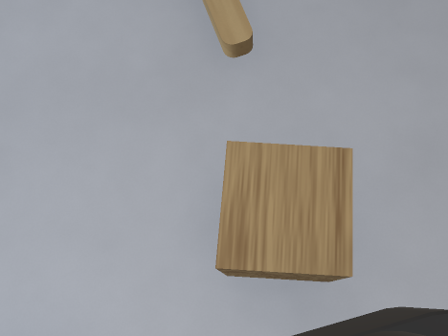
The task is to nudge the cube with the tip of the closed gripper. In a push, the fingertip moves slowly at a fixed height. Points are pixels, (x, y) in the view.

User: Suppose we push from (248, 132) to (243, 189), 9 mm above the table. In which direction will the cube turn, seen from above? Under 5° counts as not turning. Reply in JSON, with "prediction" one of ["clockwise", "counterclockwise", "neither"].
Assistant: {"prediction": "counterclockwise"}
